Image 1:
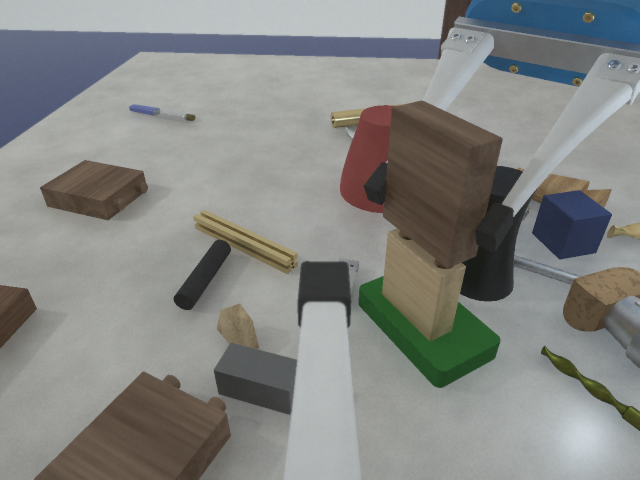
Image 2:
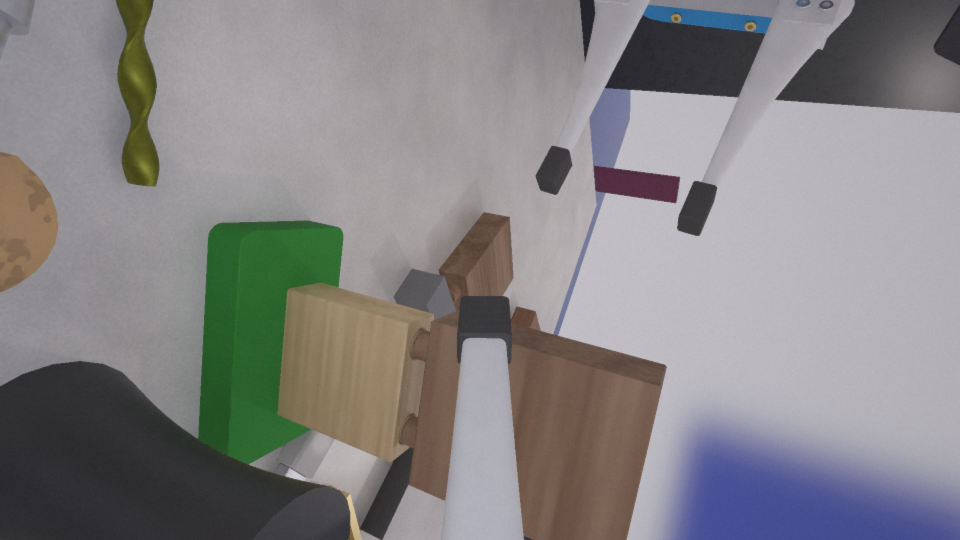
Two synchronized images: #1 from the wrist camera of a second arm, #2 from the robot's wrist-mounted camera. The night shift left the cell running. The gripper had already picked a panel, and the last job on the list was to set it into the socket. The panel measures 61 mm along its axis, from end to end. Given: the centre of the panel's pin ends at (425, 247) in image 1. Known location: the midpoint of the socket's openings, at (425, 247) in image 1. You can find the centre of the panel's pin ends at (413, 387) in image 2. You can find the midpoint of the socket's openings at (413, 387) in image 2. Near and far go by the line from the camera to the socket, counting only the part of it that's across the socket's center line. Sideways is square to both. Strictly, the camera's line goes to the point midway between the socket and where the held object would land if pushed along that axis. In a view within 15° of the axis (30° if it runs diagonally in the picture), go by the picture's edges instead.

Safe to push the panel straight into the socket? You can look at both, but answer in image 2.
Yes. It's lined up and straight, so slide it straight in.
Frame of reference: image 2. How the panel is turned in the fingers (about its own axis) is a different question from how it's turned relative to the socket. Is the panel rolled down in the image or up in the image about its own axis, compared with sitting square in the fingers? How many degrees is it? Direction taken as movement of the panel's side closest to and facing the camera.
up, 19°
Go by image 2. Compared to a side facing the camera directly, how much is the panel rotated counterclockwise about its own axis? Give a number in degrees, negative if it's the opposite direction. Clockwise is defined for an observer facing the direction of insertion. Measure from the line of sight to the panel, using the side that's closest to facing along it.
+27
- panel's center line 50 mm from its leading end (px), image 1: (439, 147)
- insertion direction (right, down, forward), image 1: [0.00, 0.81, 0.59]
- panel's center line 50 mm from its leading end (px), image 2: (595, 451)
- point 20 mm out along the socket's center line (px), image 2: (479, 410)
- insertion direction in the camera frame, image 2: [-0.90, -0.21, 0.38]
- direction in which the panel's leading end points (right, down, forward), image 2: [-0.90, -0.21, 0.38]
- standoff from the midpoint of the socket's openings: 0 mm
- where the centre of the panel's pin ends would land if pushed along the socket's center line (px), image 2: (413, 387)
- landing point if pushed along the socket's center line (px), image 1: (425, 247)
